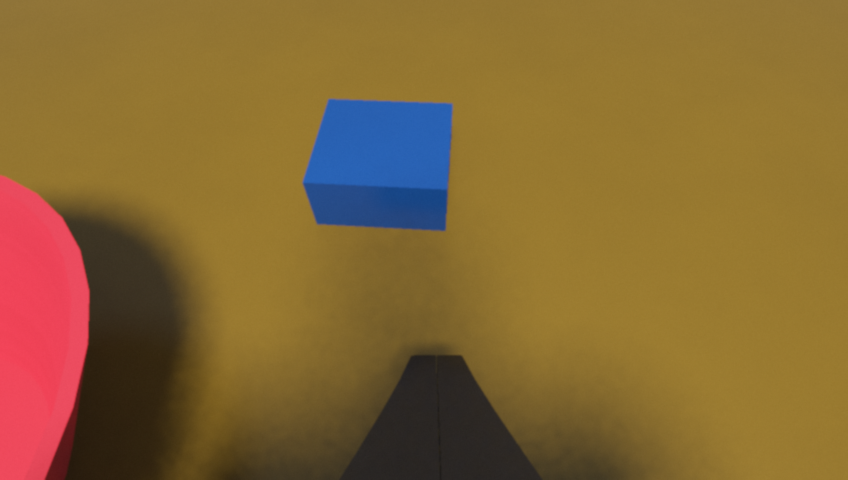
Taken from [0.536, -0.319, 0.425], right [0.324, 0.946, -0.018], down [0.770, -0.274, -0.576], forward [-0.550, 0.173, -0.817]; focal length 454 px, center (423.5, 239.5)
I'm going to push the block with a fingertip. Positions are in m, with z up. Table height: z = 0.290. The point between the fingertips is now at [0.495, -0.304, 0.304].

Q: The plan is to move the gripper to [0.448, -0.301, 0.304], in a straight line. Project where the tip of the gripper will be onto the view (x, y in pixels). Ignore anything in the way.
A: [395, 230]

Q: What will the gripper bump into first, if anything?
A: Nothing
